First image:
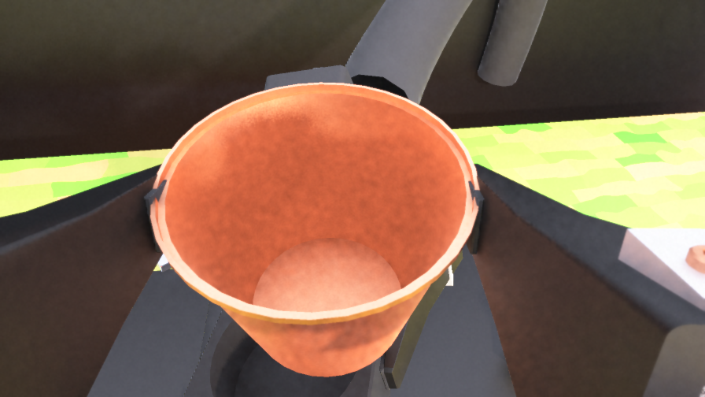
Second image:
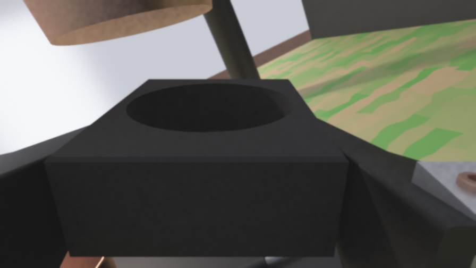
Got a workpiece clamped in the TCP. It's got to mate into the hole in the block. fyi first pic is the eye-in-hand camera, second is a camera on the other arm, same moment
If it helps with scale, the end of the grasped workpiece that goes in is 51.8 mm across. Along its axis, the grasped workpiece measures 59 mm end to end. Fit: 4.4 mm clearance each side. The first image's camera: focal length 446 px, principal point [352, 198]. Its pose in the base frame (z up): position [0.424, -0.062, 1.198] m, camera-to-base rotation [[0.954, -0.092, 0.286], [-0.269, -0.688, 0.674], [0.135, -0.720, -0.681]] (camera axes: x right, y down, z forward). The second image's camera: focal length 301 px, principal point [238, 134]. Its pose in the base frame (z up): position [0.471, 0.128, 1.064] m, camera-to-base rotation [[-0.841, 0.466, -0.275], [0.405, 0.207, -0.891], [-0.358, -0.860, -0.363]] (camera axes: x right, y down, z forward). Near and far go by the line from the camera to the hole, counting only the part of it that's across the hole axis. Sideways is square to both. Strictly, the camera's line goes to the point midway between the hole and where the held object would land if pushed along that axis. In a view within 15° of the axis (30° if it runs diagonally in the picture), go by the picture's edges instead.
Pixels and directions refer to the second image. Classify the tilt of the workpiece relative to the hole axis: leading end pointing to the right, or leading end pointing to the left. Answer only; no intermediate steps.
Right
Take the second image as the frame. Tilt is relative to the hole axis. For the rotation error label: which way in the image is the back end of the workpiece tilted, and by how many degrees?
Left, 12.4°
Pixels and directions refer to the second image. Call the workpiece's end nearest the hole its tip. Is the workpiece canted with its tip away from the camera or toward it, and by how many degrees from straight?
Tip toward the camera, 7.9°
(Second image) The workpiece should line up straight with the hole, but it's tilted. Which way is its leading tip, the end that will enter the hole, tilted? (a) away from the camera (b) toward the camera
b
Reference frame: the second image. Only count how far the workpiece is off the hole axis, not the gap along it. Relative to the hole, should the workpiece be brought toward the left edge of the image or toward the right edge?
It should be brought toward the right edge.
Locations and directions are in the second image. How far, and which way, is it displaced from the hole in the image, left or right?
23.8 mm left
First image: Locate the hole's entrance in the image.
[286, 348]
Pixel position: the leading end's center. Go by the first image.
[328, 298]
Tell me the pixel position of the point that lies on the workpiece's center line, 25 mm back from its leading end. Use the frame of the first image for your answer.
[324, 255]
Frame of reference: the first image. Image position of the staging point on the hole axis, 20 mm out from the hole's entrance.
[268, 317]
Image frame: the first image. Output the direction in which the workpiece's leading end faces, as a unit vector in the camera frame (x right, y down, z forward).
[0.01, 0.67, 0.74]
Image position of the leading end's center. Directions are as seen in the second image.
[136, 26]
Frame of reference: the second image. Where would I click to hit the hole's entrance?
[211, 101]
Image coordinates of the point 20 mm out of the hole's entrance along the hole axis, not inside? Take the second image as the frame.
[209, 46]
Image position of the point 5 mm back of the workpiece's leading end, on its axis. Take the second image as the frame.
[131, 10]
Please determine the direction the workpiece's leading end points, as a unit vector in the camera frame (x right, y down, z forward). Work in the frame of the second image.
[0.24, 0.93, 0.29]
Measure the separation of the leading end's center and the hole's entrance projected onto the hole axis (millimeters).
26.7
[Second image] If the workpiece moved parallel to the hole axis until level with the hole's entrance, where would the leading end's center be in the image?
[146, 104]
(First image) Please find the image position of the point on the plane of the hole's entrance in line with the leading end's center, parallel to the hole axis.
[346, 342]
